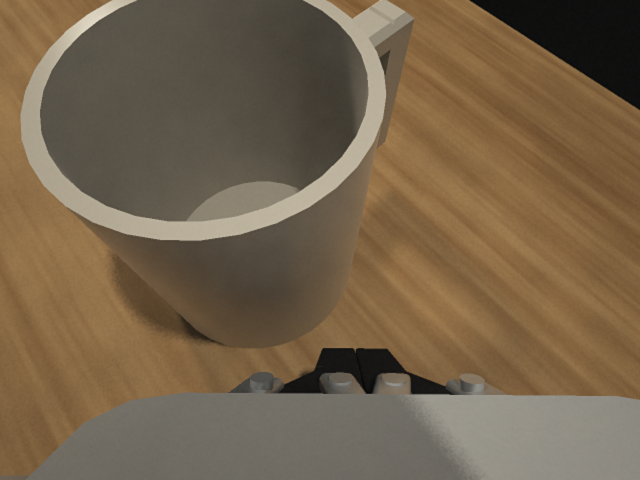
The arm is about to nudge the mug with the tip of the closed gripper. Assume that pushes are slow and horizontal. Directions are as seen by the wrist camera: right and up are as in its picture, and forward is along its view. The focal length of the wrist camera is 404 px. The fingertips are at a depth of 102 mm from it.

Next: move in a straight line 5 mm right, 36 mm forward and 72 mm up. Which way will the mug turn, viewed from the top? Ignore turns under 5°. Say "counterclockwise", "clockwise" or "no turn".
counterclockwise

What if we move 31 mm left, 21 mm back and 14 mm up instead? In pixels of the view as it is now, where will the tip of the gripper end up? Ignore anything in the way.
(210, 355)

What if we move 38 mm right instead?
(503, 386)

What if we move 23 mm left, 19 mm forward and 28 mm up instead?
(271, 269)

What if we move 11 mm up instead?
(354, 343)

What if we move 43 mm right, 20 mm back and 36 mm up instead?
(572, 246)

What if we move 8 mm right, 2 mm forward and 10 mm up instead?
(383, 346)

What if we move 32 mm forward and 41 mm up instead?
(346, 228)

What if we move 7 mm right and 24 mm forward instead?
(370, 359)
